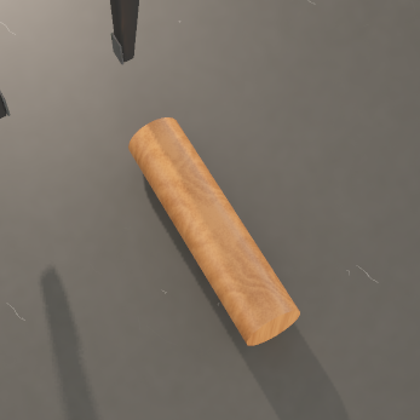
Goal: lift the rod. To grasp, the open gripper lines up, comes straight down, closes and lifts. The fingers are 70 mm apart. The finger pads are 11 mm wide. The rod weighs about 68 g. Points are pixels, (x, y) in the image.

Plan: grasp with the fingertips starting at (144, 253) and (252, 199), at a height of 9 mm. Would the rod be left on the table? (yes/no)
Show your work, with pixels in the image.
Way in: clear.
The fingers overlap it by 24 mm from their tips.
Width at the pads: 32 mm
Once gripped, the pads press on it head-on.
Weight: about 68 g
Center of mass: (210, 227), 6 mm horizontally from the middle of where it's gripped
The pads can hold that.
Answer: no
